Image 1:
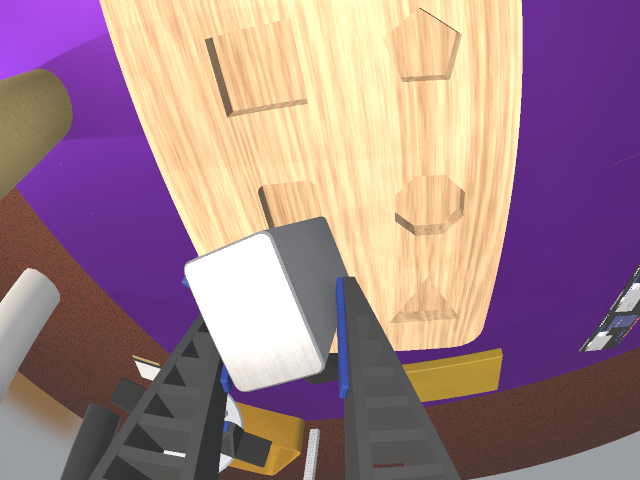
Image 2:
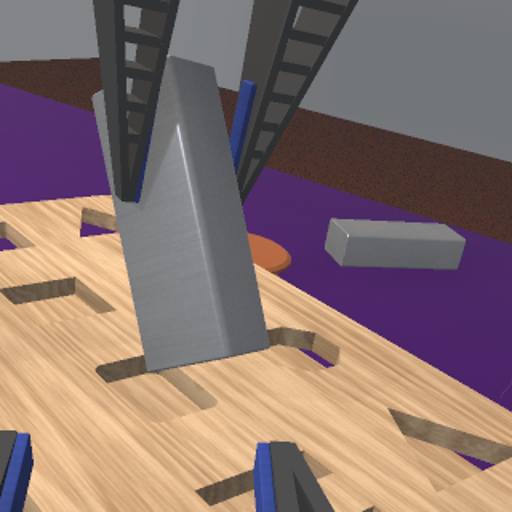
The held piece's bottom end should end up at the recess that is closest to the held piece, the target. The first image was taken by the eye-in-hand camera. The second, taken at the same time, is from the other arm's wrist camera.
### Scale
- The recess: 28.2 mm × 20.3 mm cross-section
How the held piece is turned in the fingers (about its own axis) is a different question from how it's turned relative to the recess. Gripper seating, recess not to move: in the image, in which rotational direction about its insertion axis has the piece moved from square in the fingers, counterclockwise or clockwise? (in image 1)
Counterclockwise
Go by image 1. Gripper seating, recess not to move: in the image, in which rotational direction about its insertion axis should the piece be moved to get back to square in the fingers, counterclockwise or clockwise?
Clockwise
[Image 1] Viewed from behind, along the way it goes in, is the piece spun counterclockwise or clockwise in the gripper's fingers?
counterclockwise
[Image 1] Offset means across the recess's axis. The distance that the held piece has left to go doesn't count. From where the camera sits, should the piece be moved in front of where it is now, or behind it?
in front
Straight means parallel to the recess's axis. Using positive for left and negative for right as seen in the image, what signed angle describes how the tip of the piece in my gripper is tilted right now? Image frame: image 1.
-10°
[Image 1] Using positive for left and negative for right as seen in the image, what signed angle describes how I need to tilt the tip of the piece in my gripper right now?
10°
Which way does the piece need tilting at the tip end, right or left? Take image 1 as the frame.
Left
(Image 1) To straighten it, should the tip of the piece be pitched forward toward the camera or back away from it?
The tip should be pitched forward toward the camera.
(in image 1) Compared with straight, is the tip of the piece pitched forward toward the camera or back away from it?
The tip is pitched back away from the camera.
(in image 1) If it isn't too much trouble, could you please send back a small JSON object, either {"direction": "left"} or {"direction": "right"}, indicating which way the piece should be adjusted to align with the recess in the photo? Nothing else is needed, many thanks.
{"direction": "left"}
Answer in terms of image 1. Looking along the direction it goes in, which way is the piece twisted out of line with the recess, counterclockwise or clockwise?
It's twisted 16° counterclockwise out of line.
